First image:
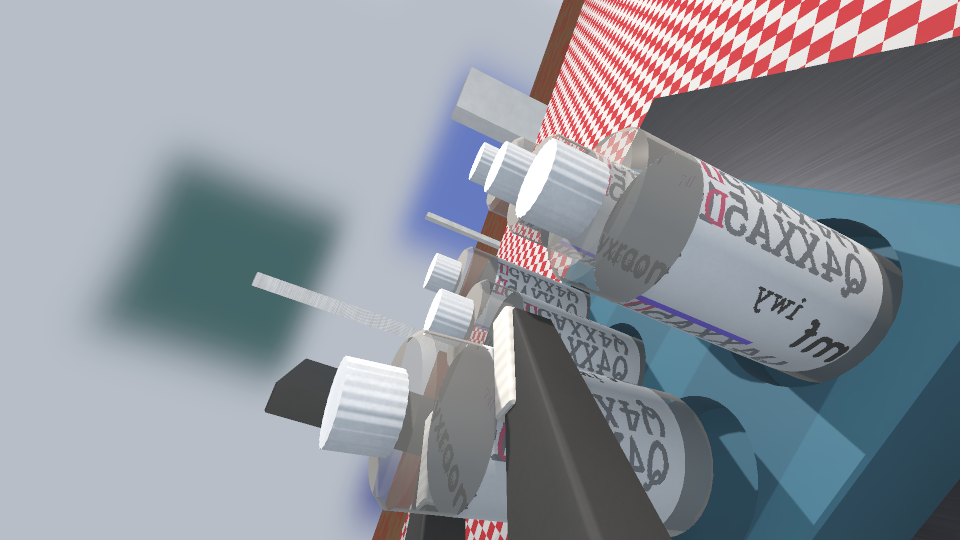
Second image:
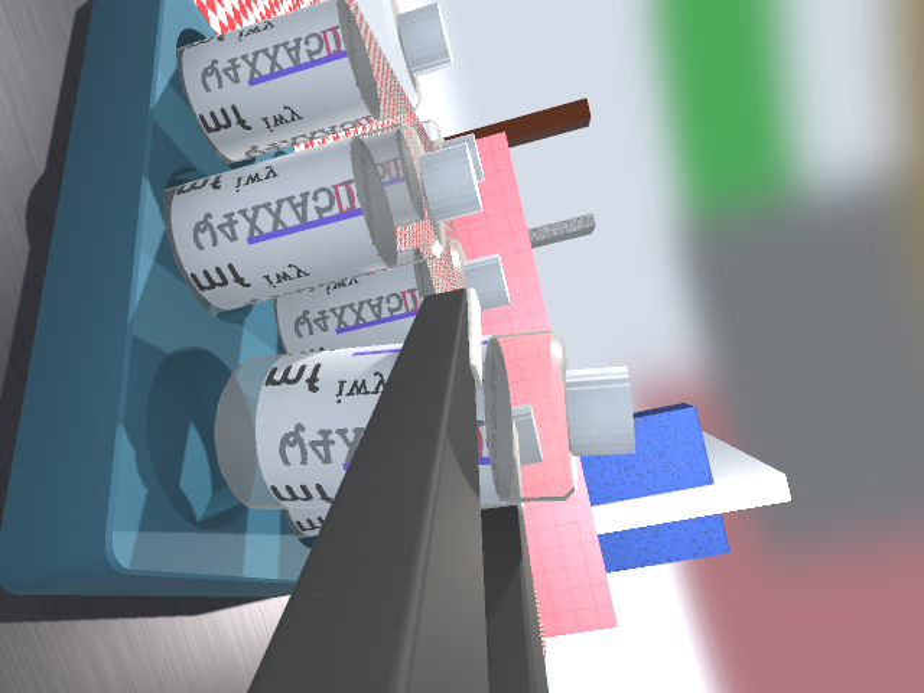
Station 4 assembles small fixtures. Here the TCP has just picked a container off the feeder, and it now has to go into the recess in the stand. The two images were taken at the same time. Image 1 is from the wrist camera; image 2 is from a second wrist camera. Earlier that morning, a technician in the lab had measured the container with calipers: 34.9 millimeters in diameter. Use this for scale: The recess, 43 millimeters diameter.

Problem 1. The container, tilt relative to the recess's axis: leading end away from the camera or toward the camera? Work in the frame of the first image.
Away
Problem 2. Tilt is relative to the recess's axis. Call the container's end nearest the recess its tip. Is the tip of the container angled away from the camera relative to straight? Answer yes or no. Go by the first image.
yes
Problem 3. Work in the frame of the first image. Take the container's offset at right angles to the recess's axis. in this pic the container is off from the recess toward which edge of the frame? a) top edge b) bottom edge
a
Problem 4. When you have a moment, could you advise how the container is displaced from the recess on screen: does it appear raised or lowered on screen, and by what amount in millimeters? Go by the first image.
Raised, 1.3 mm
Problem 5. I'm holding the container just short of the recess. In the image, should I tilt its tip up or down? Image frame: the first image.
Down
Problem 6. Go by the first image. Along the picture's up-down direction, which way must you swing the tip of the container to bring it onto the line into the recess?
Downward
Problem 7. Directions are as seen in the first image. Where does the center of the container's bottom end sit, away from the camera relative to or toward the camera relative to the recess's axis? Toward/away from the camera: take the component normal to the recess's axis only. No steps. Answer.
Toward
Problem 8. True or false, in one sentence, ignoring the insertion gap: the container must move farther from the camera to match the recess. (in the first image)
True, it must move farther from the camera.
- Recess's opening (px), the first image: (686, 474)
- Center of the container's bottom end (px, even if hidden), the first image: (659, 460)
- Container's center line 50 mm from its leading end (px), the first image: (490, 429)
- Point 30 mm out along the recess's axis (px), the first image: (591, 444)
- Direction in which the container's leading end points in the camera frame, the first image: [0.89, 0.29, 0.36]
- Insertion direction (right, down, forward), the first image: [0.91, 0.36, 0.23]
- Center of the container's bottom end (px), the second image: (255, 431)
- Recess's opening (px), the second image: (209, 435)
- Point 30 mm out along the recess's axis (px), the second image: (329, 409)
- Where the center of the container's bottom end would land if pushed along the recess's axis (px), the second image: (213, 440)
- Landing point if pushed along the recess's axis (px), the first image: (692, 471)
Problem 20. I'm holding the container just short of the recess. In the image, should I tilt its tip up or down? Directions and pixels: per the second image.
Down
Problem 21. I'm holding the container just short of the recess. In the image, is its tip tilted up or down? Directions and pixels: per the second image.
Up
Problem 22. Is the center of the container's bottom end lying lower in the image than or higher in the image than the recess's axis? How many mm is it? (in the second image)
Lower, 1.5 mm
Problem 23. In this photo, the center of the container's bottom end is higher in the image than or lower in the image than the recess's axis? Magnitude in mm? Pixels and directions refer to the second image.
Lower, 1.5 mm
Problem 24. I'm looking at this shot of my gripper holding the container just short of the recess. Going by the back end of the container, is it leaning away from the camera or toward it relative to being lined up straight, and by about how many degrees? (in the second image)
Toward the camera, 5°
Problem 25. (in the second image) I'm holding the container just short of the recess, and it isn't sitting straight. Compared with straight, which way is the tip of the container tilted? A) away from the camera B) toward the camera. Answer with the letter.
A
